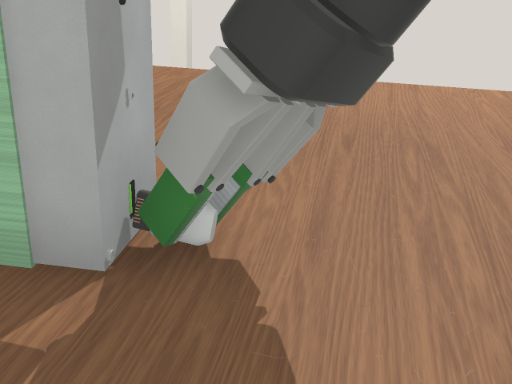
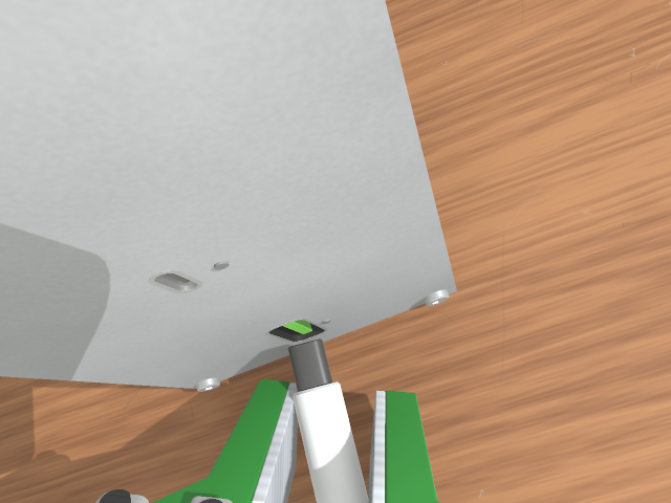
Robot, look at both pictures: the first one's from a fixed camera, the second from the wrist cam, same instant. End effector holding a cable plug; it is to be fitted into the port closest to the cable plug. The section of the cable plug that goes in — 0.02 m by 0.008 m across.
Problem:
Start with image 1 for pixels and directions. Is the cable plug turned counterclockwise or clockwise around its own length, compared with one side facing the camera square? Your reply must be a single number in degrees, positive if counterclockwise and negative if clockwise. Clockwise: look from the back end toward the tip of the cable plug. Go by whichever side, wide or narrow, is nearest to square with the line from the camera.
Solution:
+14
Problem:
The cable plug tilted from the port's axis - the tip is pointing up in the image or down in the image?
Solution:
up
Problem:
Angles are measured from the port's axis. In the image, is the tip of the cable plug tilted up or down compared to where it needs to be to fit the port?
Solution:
up
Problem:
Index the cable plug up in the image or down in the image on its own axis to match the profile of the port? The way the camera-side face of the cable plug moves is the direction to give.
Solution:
down
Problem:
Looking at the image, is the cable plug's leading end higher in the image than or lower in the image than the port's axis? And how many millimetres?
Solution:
4.4 mm lower
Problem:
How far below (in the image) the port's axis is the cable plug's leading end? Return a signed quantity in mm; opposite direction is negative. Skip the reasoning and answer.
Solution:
+4.4
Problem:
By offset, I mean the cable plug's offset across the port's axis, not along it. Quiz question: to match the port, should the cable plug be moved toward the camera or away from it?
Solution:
Toward it
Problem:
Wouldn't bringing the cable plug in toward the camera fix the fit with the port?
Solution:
Yes
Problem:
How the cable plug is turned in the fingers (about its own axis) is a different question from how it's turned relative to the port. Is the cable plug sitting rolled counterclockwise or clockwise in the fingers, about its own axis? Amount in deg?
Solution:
3 degrees clockwise
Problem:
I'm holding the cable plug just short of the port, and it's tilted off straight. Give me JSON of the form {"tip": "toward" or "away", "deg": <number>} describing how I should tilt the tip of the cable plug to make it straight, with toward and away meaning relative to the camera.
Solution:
{"tip": "toward", "deg": 2}
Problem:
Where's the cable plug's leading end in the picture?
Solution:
(137, 208)
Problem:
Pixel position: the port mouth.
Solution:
(132, 199)
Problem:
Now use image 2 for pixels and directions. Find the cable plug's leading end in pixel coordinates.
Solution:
(306, 345)
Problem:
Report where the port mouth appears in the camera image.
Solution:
(298, 331)
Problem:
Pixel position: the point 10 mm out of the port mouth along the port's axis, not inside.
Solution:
(310, 372)
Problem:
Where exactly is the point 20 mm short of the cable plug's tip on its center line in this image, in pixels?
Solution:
(326, 430)
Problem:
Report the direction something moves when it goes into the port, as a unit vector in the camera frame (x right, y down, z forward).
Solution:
[-0.31, -0.89, 0.33]
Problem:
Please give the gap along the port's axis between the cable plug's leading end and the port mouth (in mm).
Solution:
2.9
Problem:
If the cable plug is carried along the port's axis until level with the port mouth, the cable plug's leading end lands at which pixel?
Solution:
(303, 334)
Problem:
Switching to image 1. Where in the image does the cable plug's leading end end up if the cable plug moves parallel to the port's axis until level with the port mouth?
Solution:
(132, 207)
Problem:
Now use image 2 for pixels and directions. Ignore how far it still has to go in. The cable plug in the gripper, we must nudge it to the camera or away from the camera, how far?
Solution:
To the camera, 4.6 mm.
